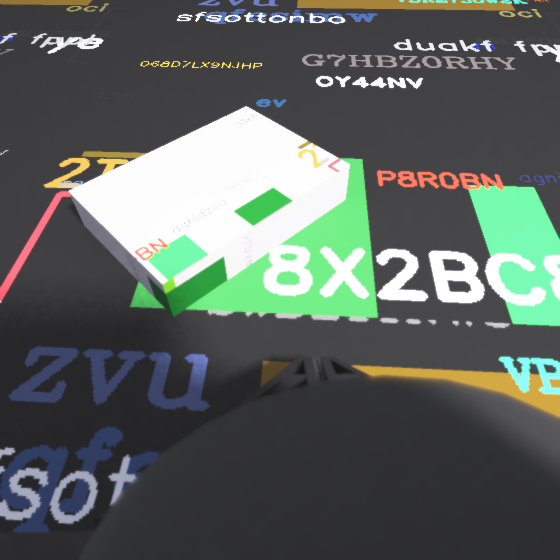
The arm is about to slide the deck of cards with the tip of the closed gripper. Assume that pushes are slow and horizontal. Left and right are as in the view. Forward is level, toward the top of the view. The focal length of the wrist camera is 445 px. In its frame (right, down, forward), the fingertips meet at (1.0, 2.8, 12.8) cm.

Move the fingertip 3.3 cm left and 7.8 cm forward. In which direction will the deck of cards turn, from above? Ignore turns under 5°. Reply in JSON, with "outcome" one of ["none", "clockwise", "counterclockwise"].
{"outcome": "none"}
